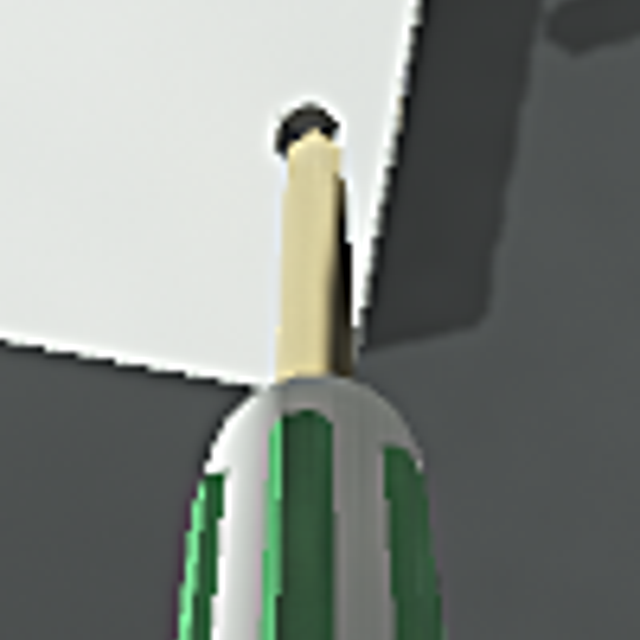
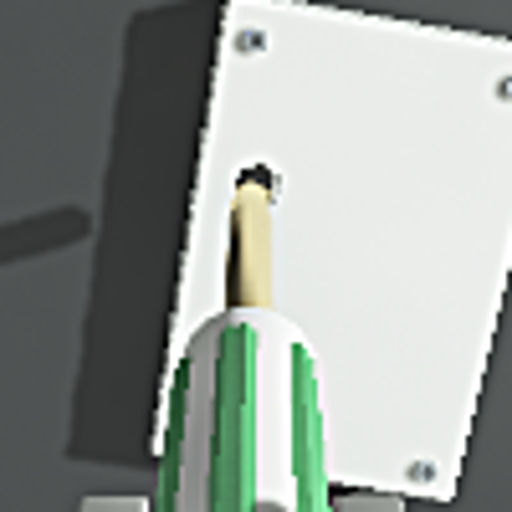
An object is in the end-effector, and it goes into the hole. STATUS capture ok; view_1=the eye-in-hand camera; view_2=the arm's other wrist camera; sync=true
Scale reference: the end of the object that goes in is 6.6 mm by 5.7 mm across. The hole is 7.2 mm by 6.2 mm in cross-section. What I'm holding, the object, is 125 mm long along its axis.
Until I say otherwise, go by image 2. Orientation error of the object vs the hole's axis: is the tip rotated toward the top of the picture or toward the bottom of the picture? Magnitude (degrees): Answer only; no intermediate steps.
5° up

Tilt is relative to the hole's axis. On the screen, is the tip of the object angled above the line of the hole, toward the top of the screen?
Yes

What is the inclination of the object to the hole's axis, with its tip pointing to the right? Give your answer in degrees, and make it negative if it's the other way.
1

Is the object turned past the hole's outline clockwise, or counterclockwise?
counterclockwise

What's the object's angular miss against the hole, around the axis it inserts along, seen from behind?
10 degrees counterclockwise

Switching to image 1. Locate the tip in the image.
(315, 162)

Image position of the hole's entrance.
(309, 137)

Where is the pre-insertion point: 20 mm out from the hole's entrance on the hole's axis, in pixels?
(306, 227)

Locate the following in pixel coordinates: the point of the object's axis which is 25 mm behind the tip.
(315, 262)

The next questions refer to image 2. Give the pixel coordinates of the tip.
(251, 201)

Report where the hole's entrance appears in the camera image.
(255, 186)

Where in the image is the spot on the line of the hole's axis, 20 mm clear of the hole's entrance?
(256, 216)

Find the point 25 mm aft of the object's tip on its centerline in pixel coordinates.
(249, 256)

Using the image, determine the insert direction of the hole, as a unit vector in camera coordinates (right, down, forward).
[0.01, -0.37, 0.93]

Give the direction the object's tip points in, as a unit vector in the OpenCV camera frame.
[0.02, -0.45, 0.89]

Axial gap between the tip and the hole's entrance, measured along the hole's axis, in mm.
7.2 mm

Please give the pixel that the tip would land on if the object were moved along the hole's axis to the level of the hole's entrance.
(250, 190)

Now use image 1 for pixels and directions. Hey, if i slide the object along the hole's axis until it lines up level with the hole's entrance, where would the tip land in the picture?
(316, 131)
